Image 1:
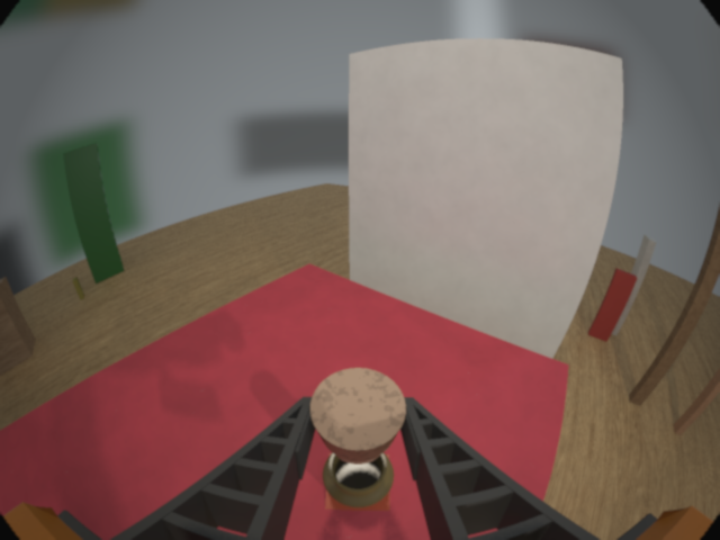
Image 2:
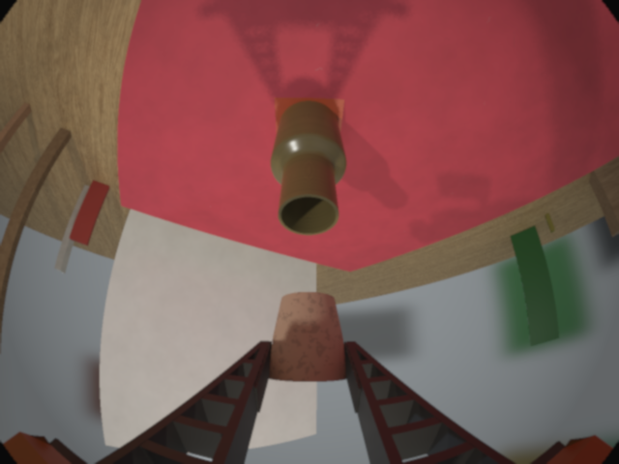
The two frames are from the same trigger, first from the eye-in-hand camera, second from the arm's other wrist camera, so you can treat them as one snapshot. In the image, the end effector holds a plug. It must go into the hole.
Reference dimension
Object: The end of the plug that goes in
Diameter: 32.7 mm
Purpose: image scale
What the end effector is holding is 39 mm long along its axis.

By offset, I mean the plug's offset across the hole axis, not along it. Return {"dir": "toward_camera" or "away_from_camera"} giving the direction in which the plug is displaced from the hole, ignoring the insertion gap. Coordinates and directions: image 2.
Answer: {"dir": "away_from_camera"}
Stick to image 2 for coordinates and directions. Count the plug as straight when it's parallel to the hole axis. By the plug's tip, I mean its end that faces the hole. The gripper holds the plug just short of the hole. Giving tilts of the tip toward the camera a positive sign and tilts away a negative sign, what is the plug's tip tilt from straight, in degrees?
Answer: +4°
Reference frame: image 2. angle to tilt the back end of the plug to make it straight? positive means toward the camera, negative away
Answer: +4°
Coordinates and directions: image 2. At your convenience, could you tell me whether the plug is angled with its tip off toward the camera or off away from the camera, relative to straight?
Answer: Toward
